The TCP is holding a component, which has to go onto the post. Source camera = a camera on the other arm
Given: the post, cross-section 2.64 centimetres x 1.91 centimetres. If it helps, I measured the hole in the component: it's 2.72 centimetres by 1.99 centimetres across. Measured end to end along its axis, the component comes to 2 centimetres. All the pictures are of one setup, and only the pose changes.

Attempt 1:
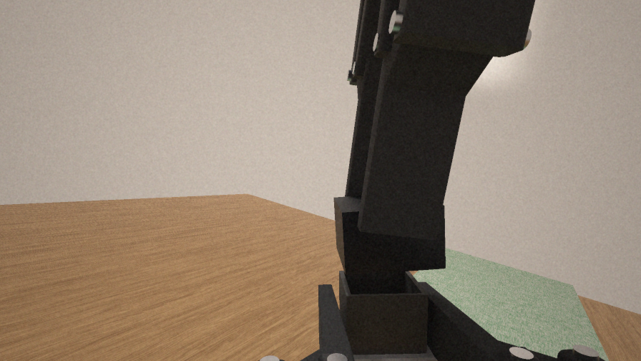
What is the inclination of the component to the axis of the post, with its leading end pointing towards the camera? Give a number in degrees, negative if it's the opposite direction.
-1

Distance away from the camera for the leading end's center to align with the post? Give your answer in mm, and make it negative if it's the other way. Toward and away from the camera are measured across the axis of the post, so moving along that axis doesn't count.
+2

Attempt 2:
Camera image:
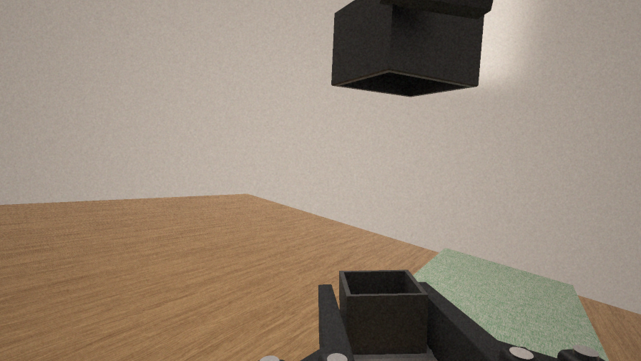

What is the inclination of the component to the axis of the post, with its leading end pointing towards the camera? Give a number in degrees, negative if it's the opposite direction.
+2

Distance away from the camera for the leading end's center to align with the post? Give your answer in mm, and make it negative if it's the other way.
+18

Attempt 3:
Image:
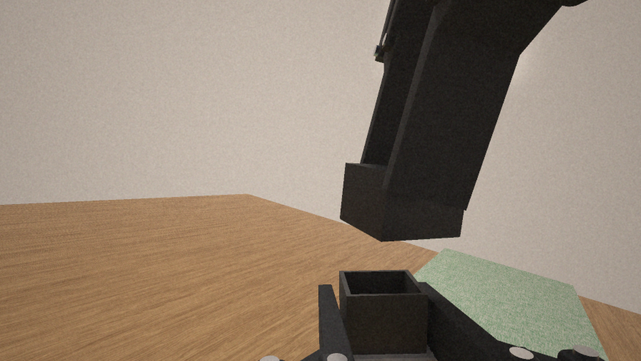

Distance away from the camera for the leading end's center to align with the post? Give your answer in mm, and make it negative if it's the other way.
+3

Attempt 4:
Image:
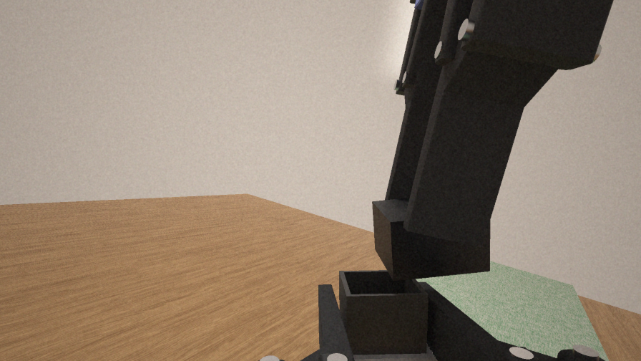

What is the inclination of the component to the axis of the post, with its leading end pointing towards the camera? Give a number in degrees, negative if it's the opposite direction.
-5

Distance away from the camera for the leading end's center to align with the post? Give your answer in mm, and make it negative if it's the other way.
-5

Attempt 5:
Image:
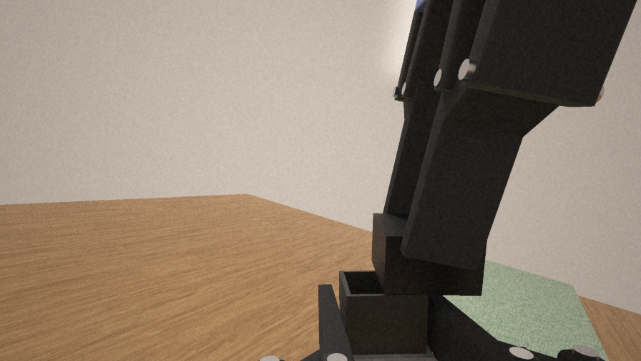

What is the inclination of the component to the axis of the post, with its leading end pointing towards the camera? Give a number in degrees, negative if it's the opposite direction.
-4

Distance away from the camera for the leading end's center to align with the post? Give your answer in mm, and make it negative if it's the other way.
-5

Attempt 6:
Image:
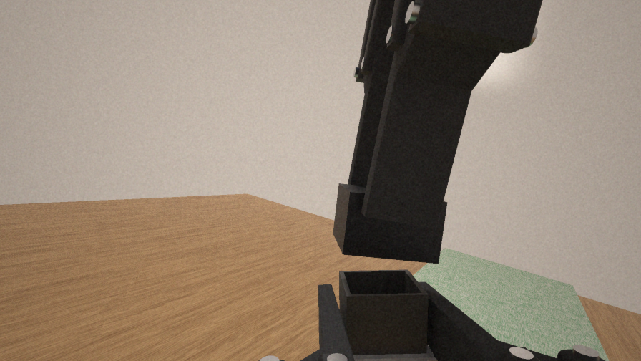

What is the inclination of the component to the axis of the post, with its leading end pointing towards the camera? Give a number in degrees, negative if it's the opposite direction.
+4

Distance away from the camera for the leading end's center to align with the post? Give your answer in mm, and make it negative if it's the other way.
0

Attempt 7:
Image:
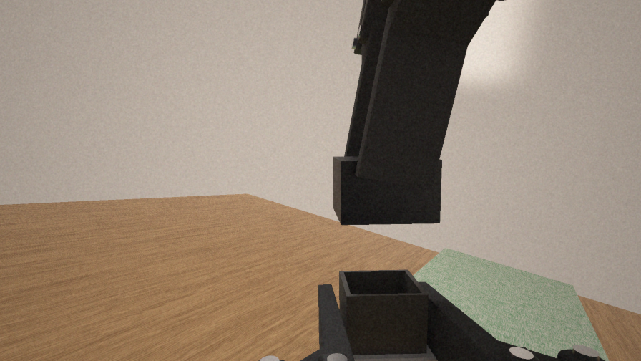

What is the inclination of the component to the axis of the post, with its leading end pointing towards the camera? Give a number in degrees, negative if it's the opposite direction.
0

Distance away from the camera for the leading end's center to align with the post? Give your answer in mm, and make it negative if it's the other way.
0

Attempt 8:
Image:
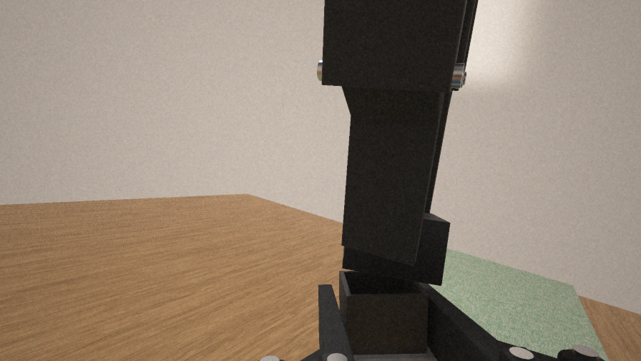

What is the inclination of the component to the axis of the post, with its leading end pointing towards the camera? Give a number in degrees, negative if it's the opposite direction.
+7

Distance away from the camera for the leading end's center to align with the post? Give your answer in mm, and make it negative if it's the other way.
-1
